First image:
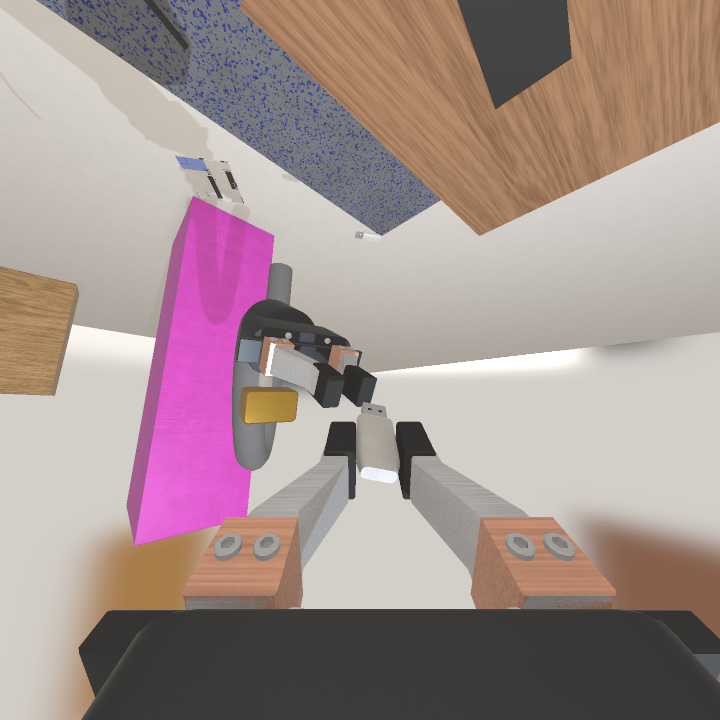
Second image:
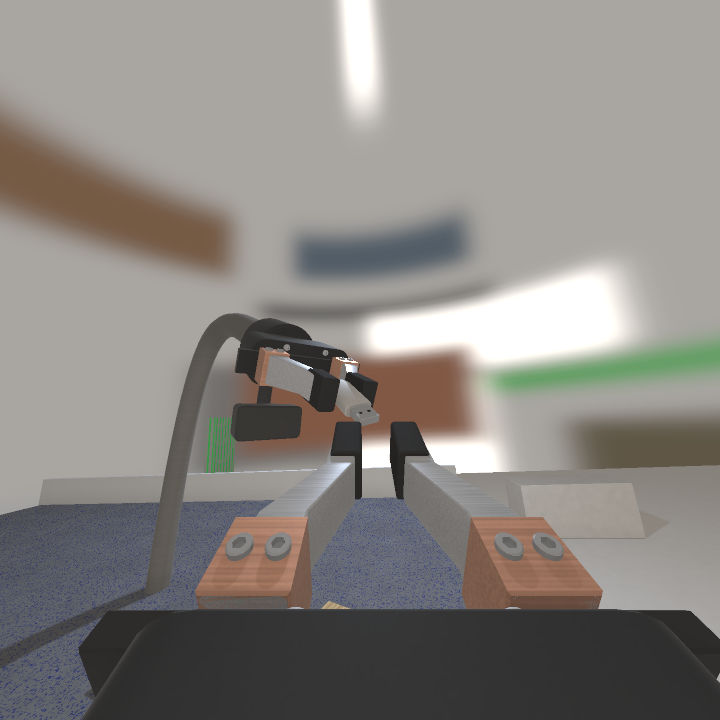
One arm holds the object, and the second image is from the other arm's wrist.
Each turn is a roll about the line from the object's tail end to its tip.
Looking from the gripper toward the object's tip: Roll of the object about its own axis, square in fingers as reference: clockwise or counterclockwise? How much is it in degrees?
Clockwise, 13.5 degrees

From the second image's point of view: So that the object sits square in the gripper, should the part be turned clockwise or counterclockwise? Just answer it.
Clockwise

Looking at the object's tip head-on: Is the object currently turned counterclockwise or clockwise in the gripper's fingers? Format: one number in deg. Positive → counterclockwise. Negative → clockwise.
+13.5
